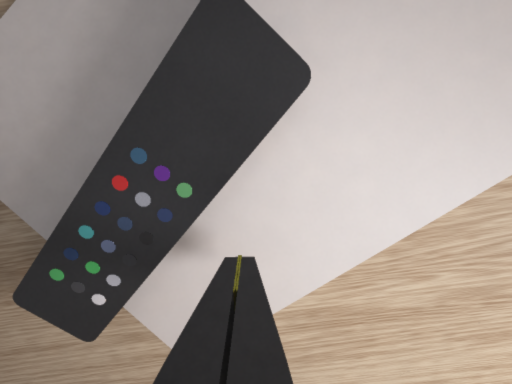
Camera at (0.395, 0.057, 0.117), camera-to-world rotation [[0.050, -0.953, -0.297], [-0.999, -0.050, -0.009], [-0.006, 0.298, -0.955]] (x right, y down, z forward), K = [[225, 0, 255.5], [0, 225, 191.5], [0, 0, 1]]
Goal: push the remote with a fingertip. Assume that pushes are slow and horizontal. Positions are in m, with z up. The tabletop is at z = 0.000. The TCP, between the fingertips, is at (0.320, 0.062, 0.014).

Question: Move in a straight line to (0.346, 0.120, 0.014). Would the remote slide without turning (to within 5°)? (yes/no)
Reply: no
